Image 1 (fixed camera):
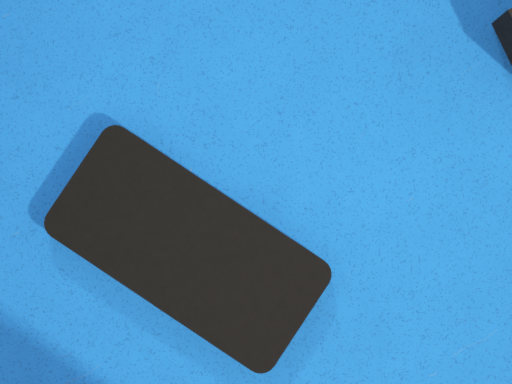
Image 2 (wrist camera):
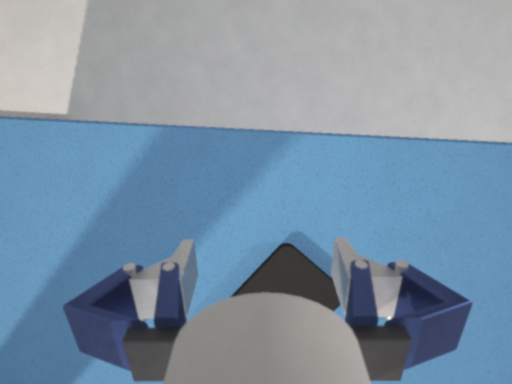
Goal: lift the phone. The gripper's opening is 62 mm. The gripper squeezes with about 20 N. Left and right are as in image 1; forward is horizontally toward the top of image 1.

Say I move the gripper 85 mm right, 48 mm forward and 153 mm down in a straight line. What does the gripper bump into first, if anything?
The phone
